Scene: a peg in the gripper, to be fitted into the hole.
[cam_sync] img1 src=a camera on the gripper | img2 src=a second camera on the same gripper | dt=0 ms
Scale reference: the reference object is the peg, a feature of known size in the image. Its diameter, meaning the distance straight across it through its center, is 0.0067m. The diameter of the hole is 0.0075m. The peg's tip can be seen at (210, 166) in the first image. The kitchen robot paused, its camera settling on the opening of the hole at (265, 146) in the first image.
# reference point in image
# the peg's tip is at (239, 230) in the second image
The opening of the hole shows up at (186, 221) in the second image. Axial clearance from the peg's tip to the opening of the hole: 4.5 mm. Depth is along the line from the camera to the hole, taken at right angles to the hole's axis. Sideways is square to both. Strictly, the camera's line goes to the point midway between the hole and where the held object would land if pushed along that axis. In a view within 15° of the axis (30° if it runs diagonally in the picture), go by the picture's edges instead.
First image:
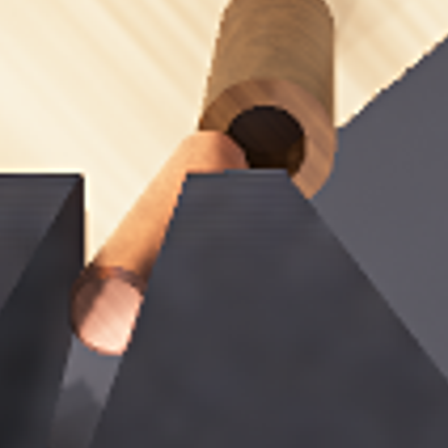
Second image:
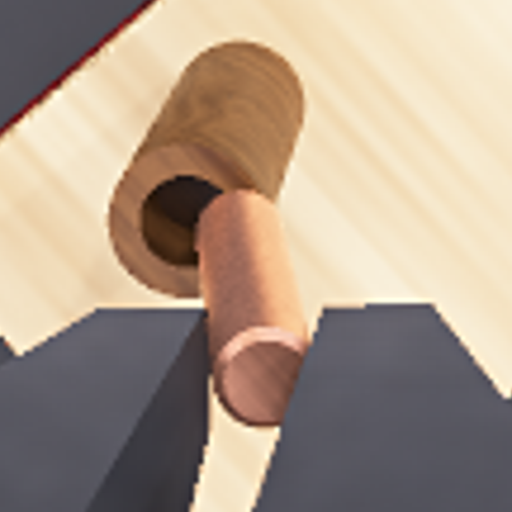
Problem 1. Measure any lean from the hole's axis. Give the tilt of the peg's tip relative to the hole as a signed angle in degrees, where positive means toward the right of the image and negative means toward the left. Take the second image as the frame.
-7°
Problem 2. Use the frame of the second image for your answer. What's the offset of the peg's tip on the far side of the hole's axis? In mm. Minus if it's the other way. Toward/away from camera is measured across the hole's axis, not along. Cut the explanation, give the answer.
-2.2
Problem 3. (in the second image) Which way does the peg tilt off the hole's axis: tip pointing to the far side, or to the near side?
far side
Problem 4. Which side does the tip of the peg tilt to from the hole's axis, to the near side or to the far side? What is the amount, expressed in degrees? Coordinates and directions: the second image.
3 deg to the far side
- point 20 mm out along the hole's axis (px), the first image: (257, 215)
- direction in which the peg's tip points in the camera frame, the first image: [0.12, -0.14, 0.98]
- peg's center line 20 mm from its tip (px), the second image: (253, 305)
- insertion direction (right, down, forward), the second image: [-0.02, -0.14, 0.99]
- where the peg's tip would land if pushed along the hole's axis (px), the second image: (245, 216)
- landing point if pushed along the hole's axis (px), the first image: (213, 151)
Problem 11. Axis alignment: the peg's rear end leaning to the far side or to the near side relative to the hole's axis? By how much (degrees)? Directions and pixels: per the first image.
1 deg to the far side
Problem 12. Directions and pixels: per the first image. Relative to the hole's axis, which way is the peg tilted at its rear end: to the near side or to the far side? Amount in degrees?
1 deg to the far side
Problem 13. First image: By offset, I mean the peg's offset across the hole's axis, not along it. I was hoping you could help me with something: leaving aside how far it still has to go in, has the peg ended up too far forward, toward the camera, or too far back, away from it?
back
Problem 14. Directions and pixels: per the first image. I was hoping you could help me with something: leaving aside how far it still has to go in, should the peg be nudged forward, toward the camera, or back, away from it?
forward
